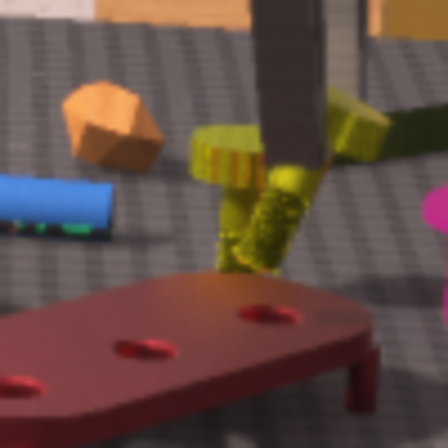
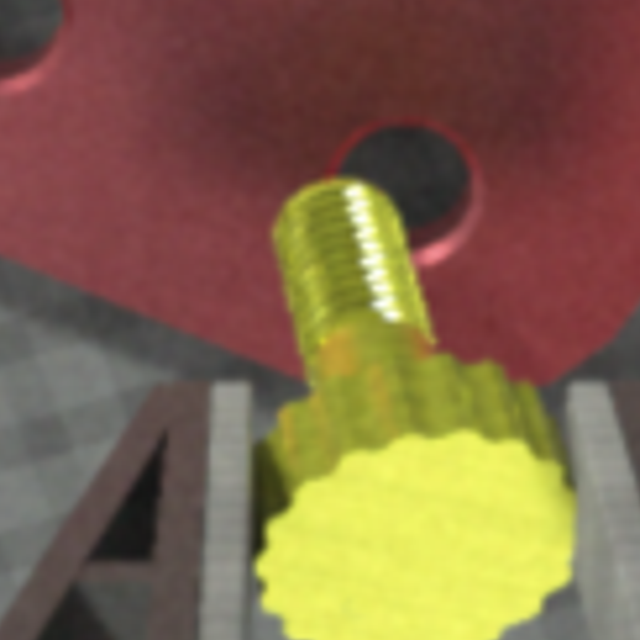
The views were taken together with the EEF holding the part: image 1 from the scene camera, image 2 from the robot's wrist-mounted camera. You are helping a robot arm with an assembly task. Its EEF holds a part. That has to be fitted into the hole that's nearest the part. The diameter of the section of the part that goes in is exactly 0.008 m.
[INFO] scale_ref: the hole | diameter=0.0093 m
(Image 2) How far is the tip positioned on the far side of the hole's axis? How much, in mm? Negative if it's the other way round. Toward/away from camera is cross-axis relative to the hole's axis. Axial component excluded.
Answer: -1.8

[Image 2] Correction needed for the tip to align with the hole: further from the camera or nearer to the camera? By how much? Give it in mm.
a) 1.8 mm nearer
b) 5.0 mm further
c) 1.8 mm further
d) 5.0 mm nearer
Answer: c

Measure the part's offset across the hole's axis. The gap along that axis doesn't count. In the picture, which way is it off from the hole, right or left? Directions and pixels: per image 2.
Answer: left

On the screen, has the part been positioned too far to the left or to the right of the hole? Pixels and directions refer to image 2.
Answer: It has been positioned too far to the left.

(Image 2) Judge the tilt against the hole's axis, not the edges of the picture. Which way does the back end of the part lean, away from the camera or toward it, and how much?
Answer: Away from the camera, 20.0 degrees.

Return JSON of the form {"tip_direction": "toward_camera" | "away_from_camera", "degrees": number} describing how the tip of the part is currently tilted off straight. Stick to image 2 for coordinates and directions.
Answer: {"tip_direction": "toward_camera", "degrees": 20.0}

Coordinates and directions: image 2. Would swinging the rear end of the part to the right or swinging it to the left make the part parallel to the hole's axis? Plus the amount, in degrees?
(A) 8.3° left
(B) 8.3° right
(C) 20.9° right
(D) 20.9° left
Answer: A

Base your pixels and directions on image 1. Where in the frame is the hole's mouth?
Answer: (268, 315)

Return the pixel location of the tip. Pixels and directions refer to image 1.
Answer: (255, 264)

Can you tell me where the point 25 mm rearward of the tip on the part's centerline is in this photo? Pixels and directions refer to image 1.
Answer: (325, 117)

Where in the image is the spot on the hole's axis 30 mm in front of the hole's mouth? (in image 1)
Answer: (282, 125)

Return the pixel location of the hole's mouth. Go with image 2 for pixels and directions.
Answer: (403, 192)

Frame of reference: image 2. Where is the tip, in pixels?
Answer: (334, 224)

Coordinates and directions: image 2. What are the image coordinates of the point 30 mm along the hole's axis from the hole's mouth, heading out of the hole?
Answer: (421, 383)

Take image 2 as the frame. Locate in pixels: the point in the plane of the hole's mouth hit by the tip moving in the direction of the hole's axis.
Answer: (332, 172)

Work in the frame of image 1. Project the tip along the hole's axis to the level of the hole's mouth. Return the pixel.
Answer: (251, 321)
